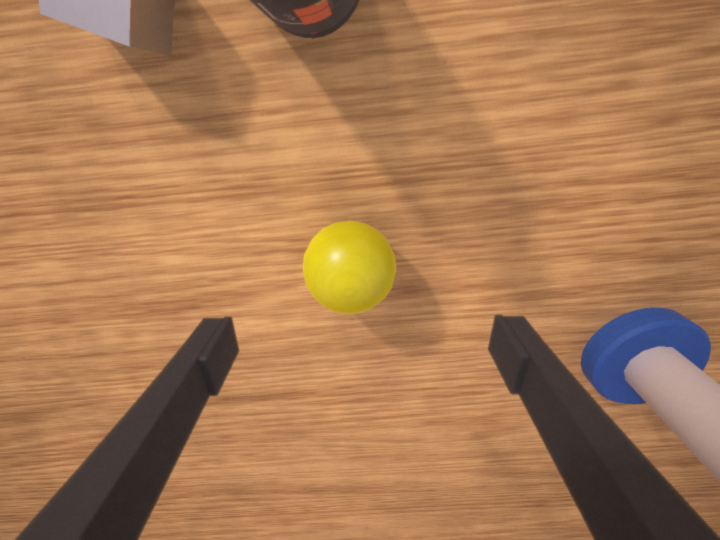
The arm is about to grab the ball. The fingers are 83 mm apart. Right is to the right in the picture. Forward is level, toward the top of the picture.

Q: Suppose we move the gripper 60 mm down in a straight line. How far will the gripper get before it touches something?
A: All the way
